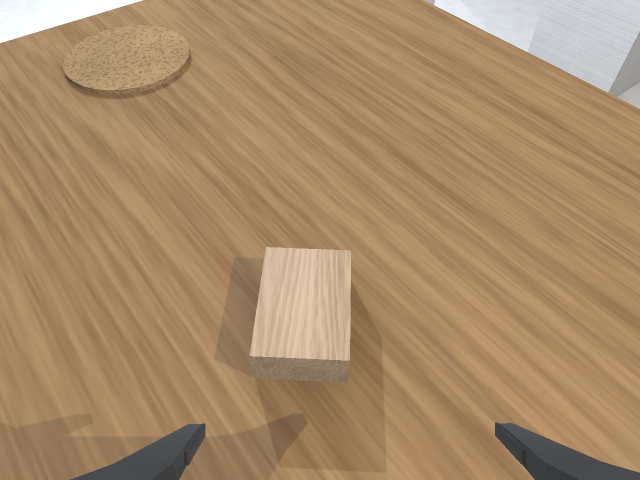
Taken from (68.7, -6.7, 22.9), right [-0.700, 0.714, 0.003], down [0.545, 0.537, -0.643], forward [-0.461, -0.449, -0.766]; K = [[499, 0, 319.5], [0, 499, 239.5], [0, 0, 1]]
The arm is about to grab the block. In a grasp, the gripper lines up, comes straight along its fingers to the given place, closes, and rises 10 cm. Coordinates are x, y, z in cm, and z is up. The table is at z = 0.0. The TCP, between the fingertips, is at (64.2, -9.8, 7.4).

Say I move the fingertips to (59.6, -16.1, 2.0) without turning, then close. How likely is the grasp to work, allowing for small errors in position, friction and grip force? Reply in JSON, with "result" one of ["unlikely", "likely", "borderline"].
{"result": "likely"}
